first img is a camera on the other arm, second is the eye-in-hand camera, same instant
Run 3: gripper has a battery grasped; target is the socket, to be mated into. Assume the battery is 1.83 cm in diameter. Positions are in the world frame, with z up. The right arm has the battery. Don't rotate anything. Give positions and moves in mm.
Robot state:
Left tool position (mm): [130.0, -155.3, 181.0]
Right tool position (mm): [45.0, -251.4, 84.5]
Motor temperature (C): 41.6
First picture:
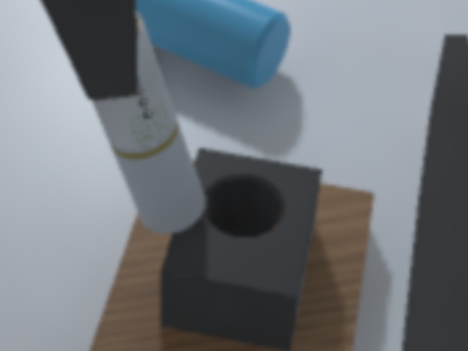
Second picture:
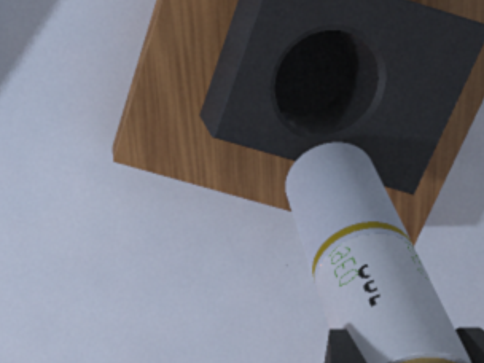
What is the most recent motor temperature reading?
41.6 C
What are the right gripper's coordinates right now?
[45.0, -251.4, 84.5]
